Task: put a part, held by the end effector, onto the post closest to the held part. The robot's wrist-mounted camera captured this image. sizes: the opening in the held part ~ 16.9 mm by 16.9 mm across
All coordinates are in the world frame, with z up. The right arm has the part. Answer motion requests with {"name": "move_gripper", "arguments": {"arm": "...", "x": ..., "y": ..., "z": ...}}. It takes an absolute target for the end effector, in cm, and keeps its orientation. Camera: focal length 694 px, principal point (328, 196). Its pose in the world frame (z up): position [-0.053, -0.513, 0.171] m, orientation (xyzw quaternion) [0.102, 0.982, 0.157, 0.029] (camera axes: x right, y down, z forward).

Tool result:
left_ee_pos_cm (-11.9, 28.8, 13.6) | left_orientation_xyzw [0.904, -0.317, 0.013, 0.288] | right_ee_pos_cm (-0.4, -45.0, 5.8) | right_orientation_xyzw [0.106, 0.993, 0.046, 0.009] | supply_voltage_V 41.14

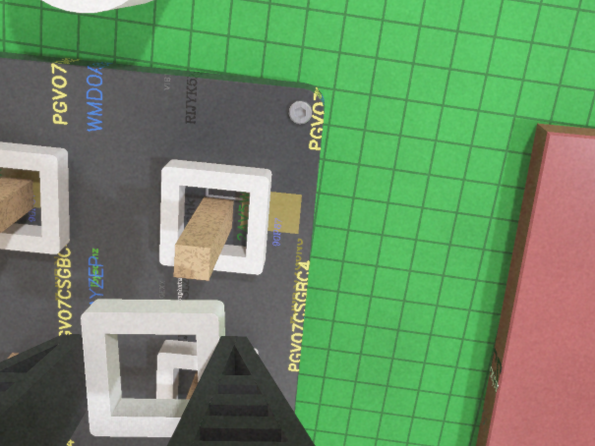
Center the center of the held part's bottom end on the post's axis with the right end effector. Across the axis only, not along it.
{"name": "move_gripper", "arguments": {"arm": "right", "x": -1.1, "y": -46.4, "z": 5.8}}
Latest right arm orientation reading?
[0.106, 0.993, 0.046, 0.009]
